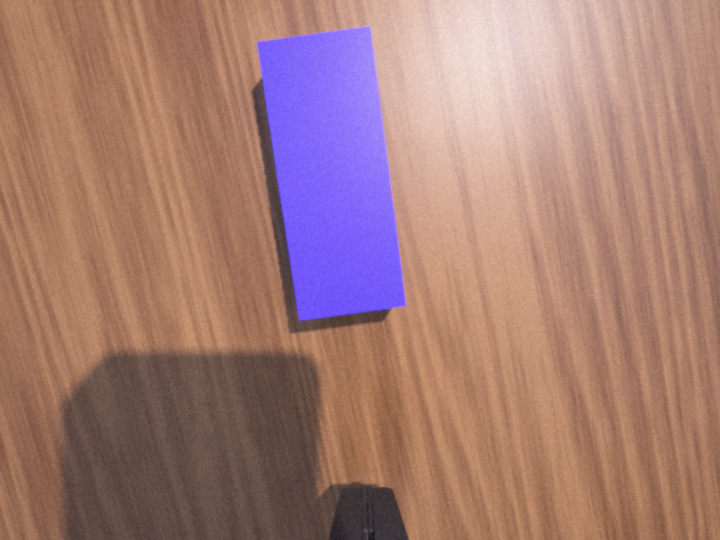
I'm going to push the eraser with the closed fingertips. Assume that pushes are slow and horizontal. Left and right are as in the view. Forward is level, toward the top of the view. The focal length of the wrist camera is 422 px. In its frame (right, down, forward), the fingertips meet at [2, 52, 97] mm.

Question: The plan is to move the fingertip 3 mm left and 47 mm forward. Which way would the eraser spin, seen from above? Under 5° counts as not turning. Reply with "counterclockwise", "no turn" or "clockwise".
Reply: no turn
